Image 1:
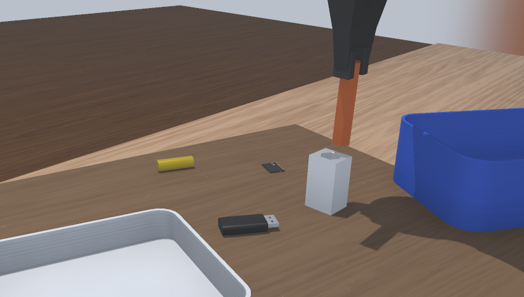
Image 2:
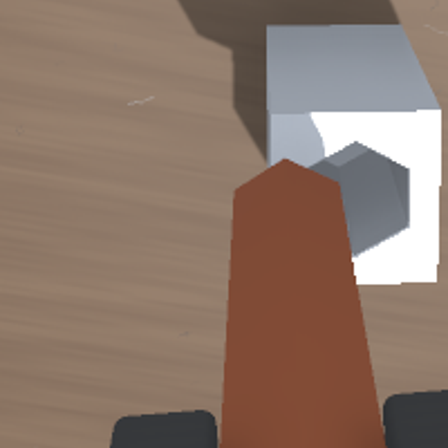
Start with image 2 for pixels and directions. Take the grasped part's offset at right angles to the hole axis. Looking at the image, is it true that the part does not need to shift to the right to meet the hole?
No
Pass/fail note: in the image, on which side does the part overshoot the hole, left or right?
Left
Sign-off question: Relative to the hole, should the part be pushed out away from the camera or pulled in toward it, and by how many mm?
Out away from the camera, 3.4 mm
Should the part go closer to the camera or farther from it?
Farther
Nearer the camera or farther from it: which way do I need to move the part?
Farther from it.
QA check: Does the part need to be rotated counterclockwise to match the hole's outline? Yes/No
No
